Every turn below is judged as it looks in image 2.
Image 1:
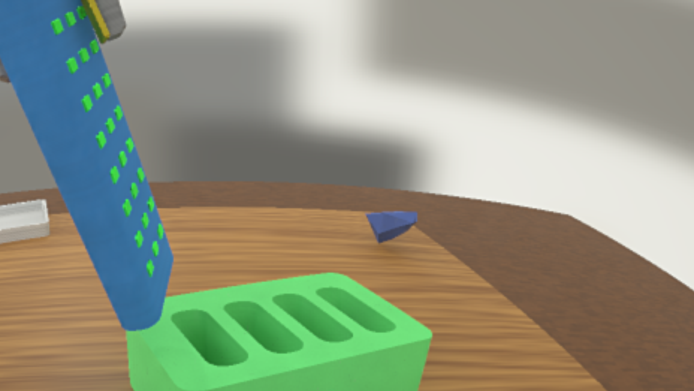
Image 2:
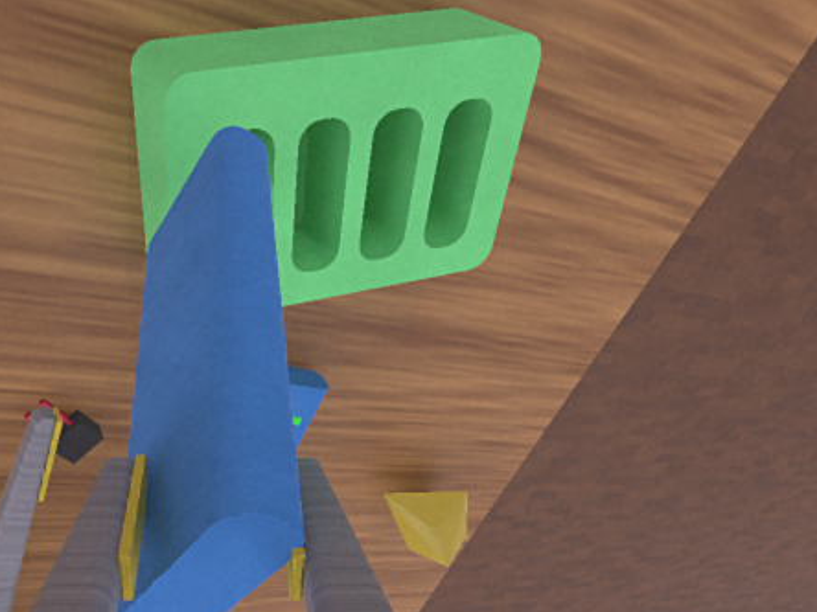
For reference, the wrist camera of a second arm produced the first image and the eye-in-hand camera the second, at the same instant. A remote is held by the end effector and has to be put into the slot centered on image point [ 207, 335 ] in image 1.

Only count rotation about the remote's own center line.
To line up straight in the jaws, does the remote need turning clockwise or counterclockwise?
counterclockwise

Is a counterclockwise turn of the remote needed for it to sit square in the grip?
yes
